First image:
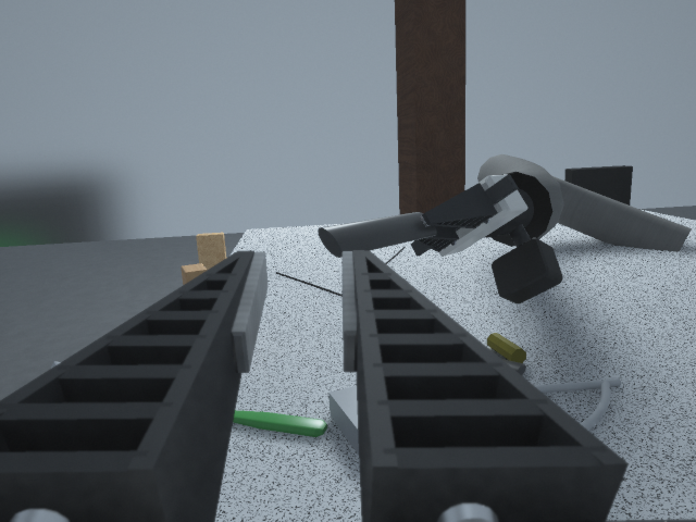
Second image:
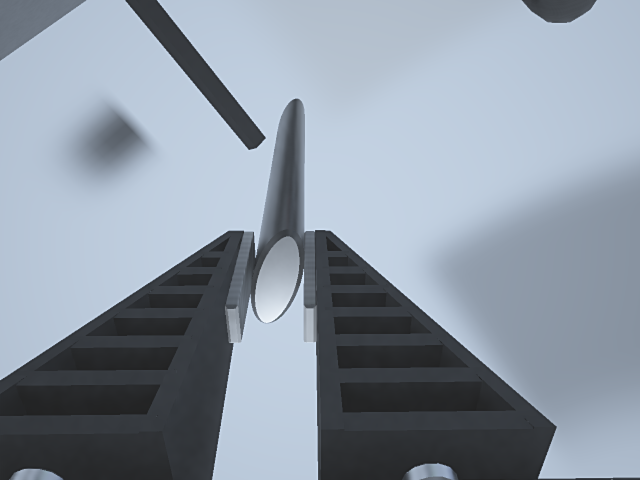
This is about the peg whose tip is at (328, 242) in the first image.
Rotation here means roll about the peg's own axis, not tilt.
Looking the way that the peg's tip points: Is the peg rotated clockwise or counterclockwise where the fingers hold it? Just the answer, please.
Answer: Clockwise
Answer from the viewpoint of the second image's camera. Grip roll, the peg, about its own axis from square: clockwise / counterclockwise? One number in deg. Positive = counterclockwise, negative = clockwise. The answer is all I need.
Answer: -15
